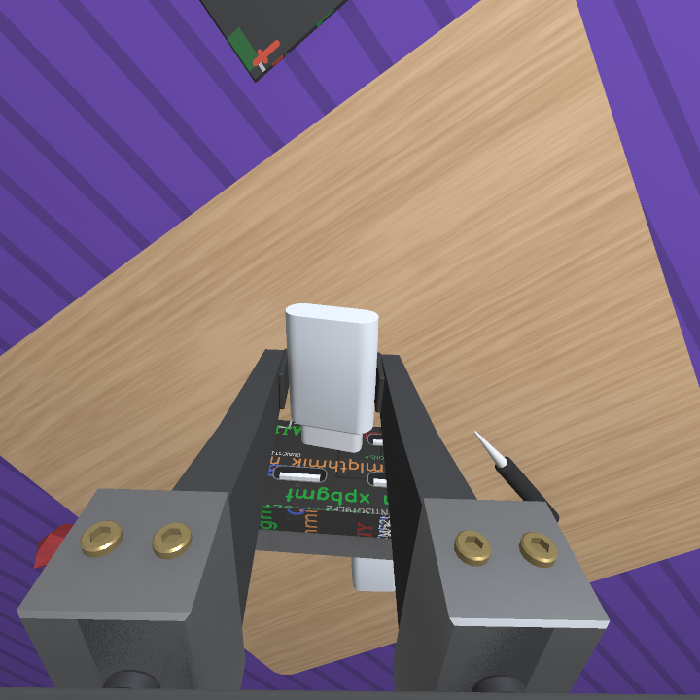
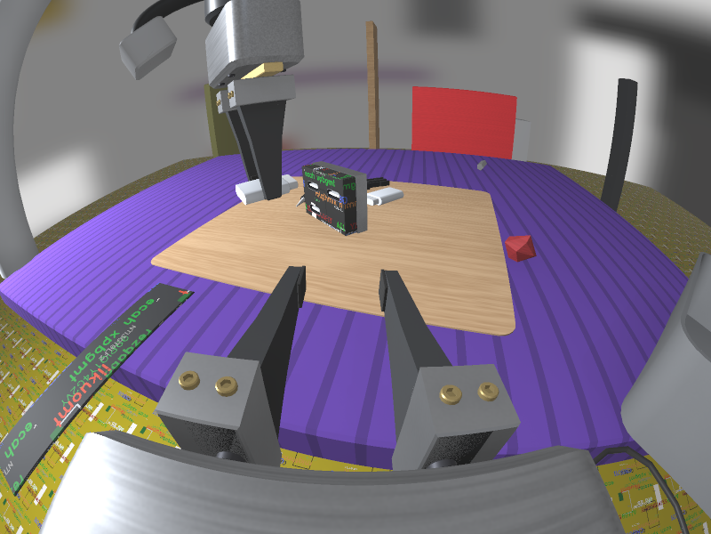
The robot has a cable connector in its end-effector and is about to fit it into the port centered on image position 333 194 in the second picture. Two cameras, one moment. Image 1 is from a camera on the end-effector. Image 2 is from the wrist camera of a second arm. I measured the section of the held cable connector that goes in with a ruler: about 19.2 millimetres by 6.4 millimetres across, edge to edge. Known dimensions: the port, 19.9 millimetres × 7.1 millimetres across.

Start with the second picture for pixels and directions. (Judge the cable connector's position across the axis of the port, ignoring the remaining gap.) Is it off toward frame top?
Yes
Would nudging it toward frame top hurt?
Yes
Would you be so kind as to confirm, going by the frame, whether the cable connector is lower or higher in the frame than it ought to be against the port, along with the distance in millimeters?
Higher, 19.1 mm
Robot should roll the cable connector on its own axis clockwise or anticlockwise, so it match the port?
anticlockwise
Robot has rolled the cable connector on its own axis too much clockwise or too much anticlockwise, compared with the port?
clockwise
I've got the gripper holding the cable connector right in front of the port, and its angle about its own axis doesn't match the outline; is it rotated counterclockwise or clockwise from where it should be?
It's rotated 11° clockwise from where it should be.
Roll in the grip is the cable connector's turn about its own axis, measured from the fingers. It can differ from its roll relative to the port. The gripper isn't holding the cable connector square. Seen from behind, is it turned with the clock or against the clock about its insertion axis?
It's turned with the clock.
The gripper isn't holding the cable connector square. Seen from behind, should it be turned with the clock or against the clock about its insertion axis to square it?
It should be turned against the clock.
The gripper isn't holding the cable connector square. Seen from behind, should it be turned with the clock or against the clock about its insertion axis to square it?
It should be turned against the clock.
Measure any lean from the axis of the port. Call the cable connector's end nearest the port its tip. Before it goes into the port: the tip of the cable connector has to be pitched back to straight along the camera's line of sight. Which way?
Toward the lens
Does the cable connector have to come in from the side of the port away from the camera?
Yes
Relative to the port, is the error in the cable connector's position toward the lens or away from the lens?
Away from the lens
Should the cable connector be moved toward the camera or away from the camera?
toward the camera
